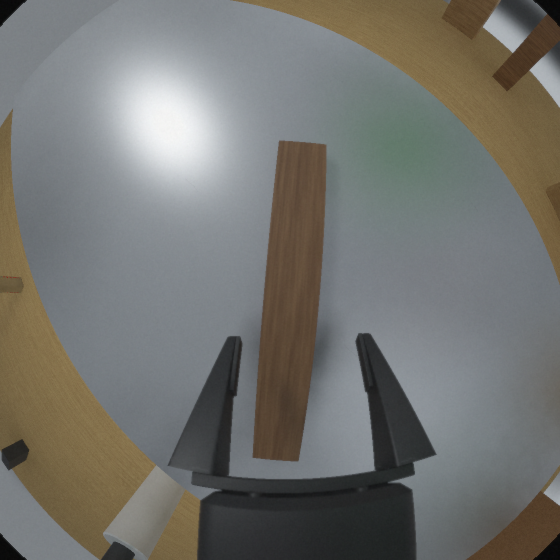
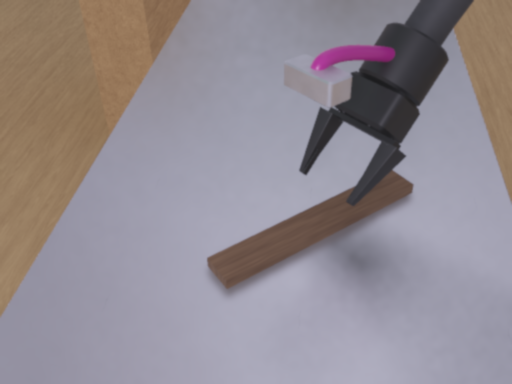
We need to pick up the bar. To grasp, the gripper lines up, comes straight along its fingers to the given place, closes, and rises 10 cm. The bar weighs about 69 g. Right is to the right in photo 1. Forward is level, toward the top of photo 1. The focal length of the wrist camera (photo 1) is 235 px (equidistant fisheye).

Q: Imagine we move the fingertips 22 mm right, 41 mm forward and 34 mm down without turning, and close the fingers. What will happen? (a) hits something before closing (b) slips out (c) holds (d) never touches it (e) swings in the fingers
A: a

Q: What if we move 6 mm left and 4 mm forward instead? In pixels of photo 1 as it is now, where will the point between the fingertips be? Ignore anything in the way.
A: (287, 331)

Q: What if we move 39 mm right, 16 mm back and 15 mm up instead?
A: (377, 374)

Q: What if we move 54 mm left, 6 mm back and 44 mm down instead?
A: (222, 334)

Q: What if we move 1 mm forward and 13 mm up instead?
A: (301, 342)

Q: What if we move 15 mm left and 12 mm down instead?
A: (272, 335)

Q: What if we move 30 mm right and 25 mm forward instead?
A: (355, 291)

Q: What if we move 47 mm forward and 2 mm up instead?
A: (300, 250)

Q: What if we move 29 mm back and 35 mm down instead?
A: (296, 368)
